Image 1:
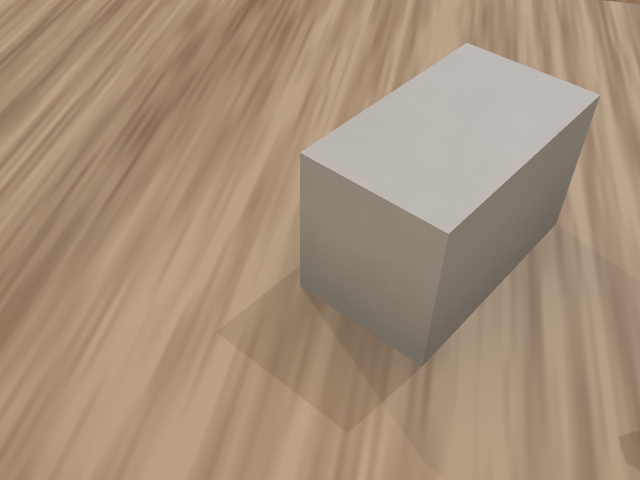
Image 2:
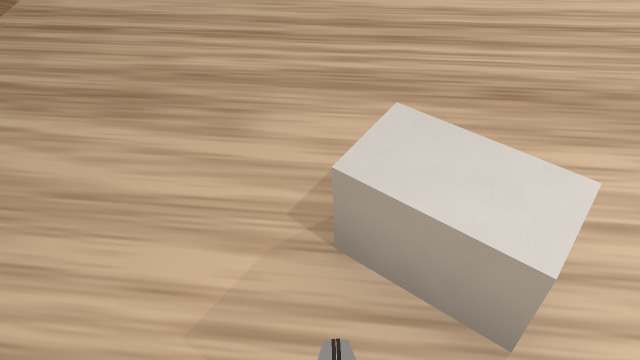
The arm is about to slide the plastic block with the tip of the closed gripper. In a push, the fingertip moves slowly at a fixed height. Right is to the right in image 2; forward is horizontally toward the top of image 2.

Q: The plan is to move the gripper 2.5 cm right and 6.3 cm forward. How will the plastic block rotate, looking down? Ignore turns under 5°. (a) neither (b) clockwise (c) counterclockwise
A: b

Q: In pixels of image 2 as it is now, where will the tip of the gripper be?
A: (400, 180)

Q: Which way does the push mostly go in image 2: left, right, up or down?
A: up

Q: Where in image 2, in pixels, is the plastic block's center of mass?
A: (450, 219)
